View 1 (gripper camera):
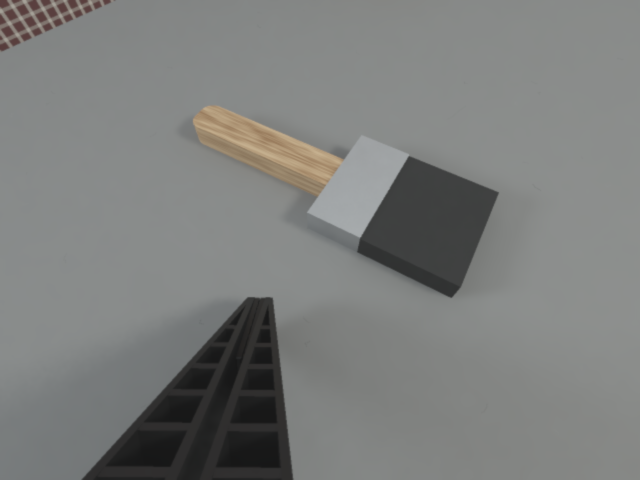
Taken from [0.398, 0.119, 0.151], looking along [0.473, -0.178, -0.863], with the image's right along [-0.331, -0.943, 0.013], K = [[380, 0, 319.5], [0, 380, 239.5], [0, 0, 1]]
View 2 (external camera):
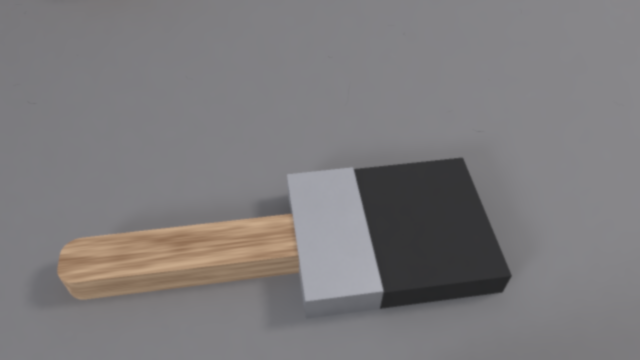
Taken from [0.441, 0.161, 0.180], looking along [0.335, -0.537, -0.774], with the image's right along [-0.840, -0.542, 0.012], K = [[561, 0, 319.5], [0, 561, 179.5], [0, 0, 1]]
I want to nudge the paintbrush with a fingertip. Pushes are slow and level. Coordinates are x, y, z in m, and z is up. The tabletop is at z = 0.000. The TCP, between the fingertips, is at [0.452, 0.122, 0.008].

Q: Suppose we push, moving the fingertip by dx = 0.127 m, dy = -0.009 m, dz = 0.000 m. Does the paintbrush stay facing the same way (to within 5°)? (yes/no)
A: no
